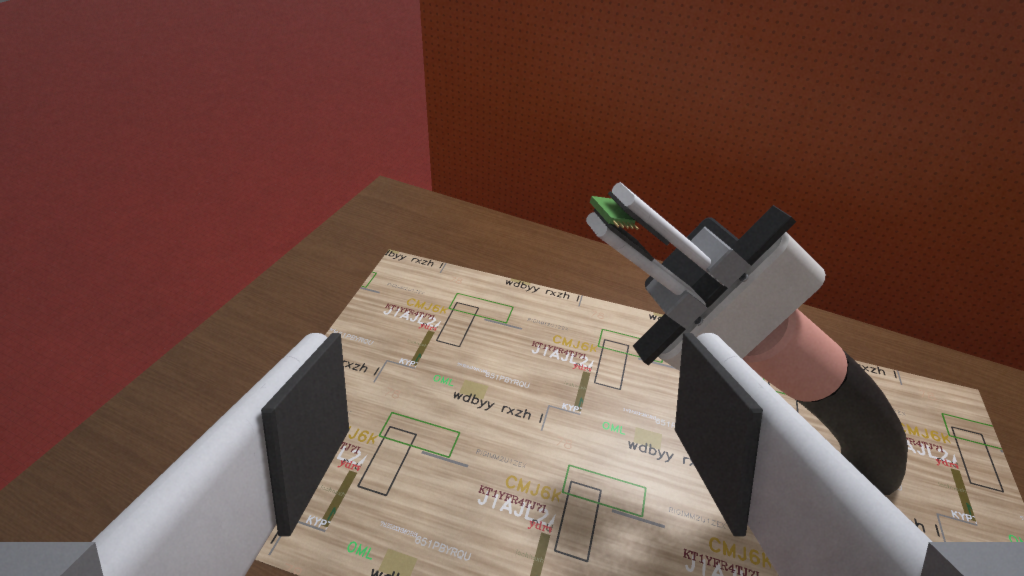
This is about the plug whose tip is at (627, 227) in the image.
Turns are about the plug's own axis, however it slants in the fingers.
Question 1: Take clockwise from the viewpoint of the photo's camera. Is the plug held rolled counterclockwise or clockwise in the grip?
counterclockwise
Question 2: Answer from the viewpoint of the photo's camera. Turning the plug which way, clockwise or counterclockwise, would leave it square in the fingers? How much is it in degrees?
clockwise, 27°
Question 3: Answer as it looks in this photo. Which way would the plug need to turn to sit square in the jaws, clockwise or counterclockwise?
clockwise
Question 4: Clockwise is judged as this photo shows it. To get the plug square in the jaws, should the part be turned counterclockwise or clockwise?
clockwise
